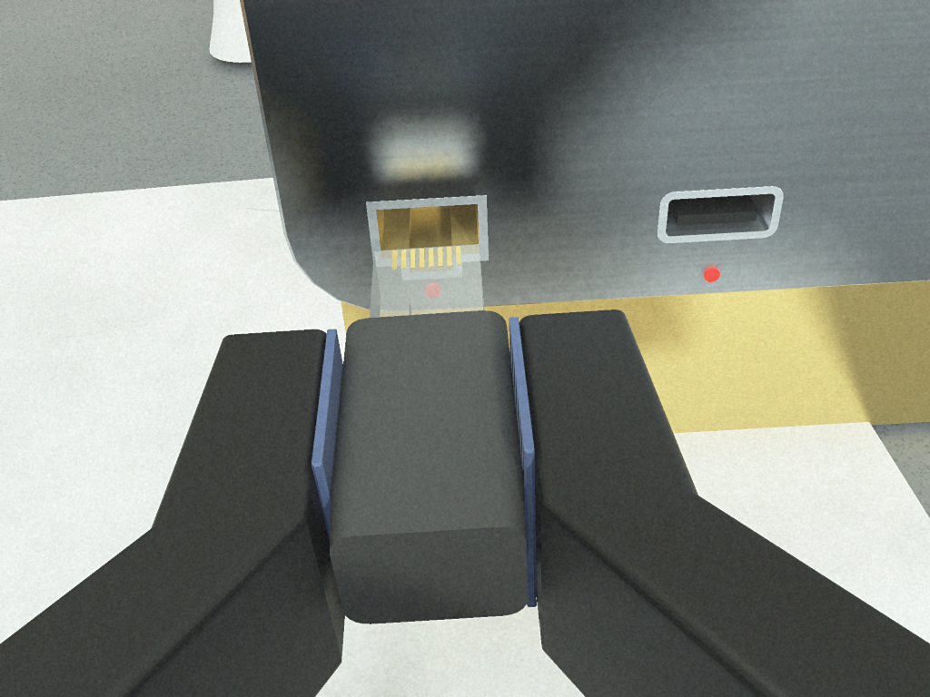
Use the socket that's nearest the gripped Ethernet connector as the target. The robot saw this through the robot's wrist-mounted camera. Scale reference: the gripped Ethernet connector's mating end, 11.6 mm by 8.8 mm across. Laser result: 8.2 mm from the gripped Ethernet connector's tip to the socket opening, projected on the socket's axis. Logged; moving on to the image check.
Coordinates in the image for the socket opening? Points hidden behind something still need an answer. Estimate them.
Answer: (428, 231)
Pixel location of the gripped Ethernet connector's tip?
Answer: (428, 270)
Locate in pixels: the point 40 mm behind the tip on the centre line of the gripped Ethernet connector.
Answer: (431, 559)
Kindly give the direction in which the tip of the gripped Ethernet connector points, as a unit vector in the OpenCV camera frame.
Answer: [-0.03, -0.65, 0.76]
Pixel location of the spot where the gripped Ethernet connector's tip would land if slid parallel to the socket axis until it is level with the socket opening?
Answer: (428, 231)
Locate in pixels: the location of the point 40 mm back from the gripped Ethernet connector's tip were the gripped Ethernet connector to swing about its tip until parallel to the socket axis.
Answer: (433, 549)
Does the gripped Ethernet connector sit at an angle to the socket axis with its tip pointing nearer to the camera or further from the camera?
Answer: nearer
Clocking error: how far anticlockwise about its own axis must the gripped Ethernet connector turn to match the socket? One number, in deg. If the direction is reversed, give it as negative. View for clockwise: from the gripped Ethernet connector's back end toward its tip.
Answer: -1
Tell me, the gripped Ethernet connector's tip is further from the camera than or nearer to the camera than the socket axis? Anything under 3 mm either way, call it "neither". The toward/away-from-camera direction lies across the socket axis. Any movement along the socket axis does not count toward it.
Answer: neither
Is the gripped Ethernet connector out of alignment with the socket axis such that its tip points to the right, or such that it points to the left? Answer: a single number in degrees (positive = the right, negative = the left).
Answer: 0
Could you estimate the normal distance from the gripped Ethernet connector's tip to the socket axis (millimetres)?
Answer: 0.1 mm
